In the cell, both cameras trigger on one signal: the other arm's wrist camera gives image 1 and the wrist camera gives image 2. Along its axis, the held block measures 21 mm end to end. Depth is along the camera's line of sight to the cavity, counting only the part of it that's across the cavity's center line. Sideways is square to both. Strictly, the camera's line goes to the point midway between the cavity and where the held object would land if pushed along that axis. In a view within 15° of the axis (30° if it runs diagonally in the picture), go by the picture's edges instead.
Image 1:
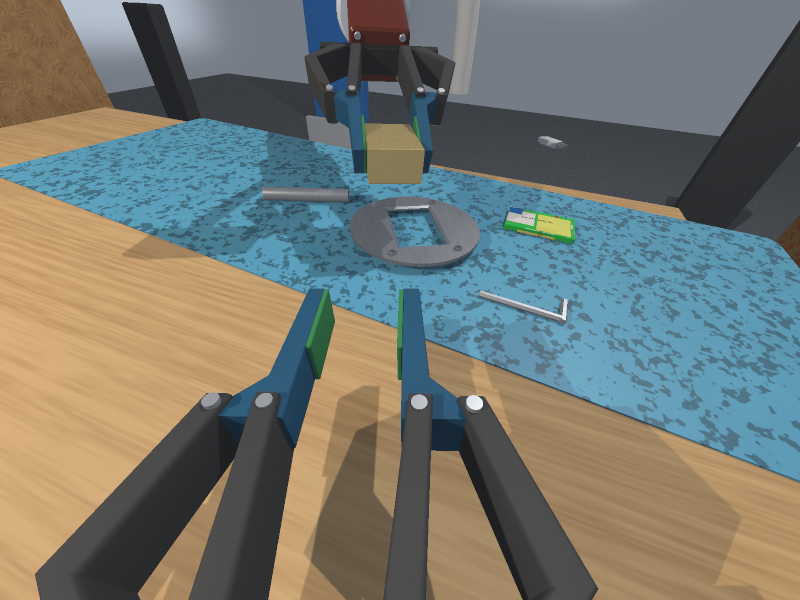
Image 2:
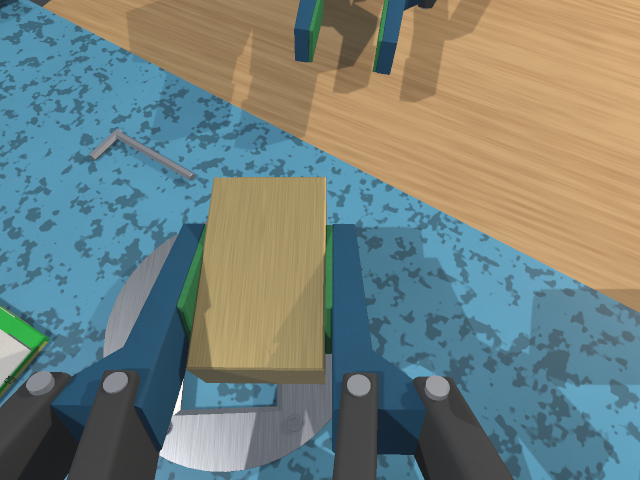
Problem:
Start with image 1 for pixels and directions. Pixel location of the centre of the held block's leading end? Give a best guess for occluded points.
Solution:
(390, 167)
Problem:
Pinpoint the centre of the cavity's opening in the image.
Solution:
(415, 224)
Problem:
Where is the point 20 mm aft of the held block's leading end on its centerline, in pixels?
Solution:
(391, 136)
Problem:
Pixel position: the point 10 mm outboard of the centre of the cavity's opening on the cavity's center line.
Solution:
(416, 212)
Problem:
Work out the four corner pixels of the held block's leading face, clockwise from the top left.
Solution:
(365, 154), (407, 154), (420, 183), (369, 184)
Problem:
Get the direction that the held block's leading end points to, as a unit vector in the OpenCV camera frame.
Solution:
[-0.05, 0.74, 0.67]
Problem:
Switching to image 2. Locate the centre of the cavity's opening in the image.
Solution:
(232, 330)
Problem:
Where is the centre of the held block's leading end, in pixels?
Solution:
(272, 290)
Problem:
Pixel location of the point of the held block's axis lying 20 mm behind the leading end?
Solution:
(263, 264)
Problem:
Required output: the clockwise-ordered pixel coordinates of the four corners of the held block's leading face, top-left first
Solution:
(229, 213), (325, 213), (323, 382), (208, 381)
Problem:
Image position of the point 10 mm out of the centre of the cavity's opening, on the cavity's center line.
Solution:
(227, 322)
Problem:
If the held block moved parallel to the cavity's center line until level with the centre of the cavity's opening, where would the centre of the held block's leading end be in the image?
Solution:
(284, 330)
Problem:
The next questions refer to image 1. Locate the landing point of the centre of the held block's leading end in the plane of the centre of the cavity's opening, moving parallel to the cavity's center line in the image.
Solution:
(389, 225)
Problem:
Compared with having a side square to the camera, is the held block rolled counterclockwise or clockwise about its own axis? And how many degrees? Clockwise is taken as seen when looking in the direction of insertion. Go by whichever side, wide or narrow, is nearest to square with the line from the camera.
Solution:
Counterclockwise, 7°
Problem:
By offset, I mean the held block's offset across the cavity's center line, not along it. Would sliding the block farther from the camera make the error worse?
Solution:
No
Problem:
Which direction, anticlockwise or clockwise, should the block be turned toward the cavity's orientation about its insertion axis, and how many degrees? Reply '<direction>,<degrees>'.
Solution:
anticlockwise,3
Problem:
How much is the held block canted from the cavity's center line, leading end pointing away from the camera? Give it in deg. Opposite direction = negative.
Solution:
-1
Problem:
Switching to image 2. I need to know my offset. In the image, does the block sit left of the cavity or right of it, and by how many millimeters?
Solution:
Right of it, 18 mm
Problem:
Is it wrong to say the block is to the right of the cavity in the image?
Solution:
No
